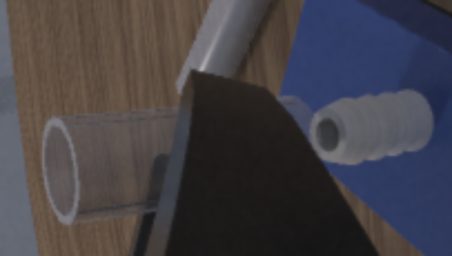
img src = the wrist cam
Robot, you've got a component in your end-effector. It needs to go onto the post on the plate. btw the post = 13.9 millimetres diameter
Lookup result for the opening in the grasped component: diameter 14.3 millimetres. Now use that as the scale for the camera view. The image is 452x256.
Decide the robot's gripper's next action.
It's lined up and straight, so push it straight on.
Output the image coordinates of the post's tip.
(327,134)
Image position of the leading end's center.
(293,139)
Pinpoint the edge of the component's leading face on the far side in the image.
(267,143)
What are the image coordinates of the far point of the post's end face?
(310,137)
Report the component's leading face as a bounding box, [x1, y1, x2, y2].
[266, 95, 323, 183]
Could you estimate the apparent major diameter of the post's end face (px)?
54 px
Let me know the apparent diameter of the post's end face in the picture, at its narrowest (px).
36 px
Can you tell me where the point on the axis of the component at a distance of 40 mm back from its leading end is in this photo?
(97,166)
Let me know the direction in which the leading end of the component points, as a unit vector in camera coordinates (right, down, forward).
[0.85, -0.01, 0.53]
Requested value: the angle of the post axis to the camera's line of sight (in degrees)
48.6°
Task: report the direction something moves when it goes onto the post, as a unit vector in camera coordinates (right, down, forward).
[0.85, -0.01, 0.53]
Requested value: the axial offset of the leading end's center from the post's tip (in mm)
8.7 mm
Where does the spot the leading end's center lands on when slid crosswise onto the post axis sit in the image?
(293,140)
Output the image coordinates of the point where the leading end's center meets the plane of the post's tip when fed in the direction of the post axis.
(327,134)
